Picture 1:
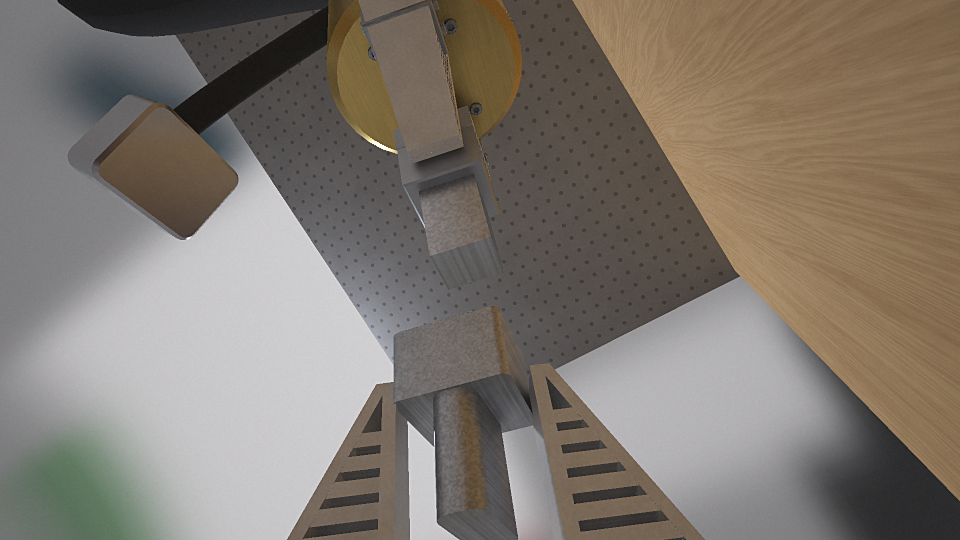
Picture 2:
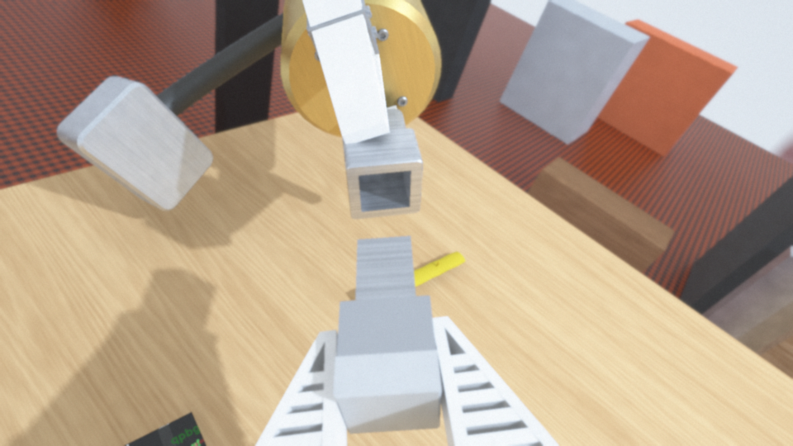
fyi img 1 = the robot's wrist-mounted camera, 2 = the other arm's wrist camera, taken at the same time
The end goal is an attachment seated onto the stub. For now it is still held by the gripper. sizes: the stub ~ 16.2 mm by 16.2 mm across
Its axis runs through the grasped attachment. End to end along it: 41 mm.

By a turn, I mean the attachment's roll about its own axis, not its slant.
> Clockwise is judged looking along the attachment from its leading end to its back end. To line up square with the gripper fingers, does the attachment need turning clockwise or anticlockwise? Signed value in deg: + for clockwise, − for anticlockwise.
-15.1

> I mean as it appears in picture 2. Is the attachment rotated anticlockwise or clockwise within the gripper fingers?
clockwise

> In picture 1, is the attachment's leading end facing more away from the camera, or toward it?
away

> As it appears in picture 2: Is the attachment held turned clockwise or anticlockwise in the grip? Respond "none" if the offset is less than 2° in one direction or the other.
clockwise
